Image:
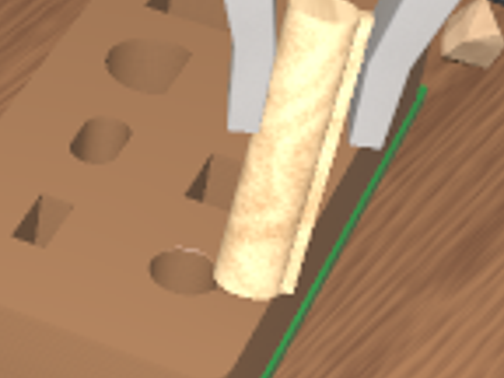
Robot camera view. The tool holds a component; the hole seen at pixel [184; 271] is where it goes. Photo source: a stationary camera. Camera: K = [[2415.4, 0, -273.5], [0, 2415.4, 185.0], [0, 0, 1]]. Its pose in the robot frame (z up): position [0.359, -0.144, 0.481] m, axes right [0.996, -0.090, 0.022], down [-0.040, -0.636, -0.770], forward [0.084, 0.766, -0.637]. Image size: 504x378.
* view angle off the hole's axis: 50°
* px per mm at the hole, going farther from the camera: 2.6
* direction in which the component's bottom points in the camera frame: [-0.14, 0.87, 0.48]
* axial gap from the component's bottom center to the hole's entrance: 2.0 mm
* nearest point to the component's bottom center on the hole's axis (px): (185, 265)
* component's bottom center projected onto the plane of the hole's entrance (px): (245, 286)
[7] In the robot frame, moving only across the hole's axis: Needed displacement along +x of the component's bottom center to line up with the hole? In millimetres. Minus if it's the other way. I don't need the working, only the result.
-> -13.8
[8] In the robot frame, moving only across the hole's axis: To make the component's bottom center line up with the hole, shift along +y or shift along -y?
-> +y
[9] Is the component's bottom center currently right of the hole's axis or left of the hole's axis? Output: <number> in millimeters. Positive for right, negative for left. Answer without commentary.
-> 15.3
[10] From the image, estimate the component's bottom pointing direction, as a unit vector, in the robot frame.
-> [-0.13, -0.17, -0.98]
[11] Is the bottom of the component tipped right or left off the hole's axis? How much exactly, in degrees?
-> 3° left
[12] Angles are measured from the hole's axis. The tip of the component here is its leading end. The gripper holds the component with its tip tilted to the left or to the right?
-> The tip is tilted to the left.
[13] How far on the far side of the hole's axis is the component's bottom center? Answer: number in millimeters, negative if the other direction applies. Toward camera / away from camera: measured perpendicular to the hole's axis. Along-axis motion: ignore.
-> -1.2
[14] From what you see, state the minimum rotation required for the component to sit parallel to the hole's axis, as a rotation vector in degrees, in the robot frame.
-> [10, -8, 0]
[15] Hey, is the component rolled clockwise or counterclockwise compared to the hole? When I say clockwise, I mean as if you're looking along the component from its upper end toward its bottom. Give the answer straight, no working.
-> counterclockwise
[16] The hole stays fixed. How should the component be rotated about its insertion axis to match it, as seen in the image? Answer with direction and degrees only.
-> clockwise 19 degrees
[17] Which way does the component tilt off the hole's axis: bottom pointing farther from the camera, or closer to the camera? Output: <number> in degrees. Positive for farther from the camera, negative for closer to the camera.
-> -12
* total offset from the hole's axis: 15.3 mm
